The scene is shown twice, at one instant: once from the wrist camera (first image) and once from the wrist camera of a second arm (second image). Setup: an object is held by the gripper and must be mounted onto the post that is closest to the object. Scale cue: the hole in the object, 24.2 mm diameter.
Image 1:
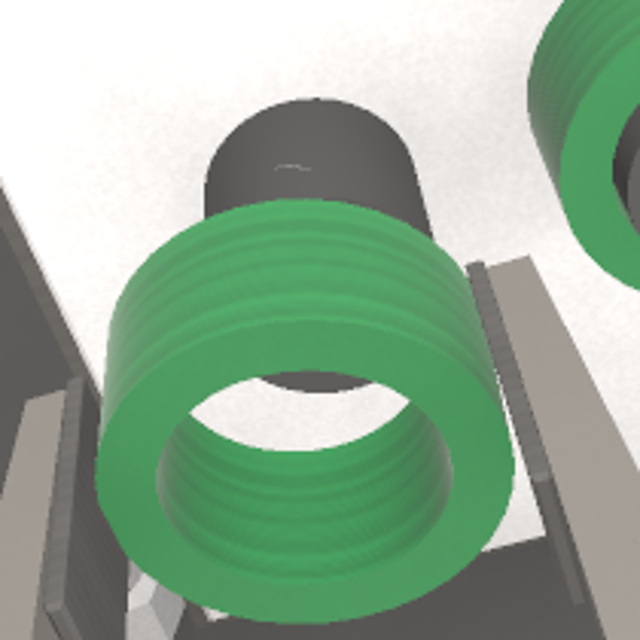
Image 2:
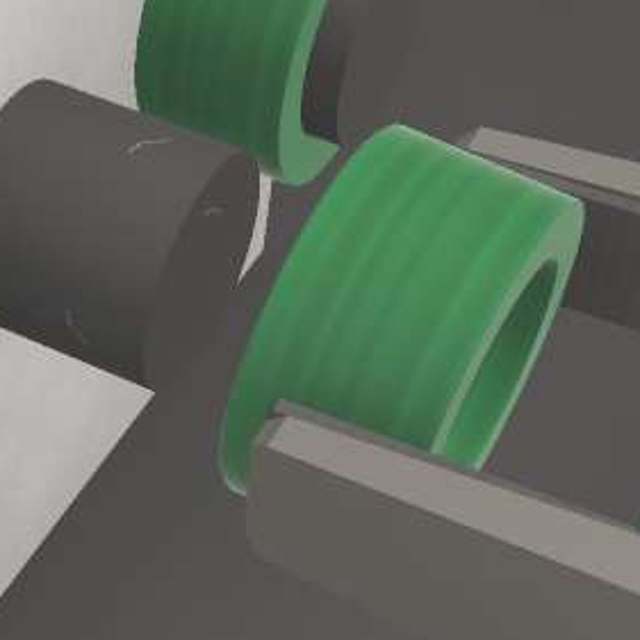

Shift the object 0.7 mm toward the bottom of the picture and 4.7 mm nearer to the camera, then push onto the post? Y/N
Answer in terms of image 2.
No. That move goes the wrong way. Tilt the object's rear end 3° toward the top of the picture, pivoting on its leading end. Move the object 0.7 mm toward the bottom of the picture and 4.7 mm further from the camera. Then slide it straight on.
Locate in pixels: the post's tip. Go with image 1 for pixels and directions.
(326, 300)
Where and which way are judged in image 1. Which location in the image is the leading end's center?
(295, 353)
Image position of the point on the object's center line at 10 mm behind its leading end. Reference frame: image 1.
(300, 428)
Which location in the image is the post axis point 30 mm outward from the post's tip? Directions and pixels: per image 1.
(358, 510)
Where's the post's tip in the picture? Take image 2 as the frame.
(203, 273)
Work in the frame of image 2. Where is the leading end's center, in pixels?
(316, 309)
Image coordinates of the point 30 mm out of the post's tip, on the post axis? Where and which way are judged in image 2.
(516, 395)
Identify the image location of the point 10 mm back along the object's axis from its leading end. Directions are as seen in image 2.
(421, 357)
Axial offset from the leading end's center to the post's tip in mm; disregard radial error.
12.1 mm
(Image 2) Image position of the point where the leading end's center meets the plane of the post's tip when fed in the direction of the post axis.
(191, 260)
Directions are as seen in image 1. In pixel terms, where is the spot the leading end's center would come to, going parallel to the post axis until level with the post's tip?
(287, 278)
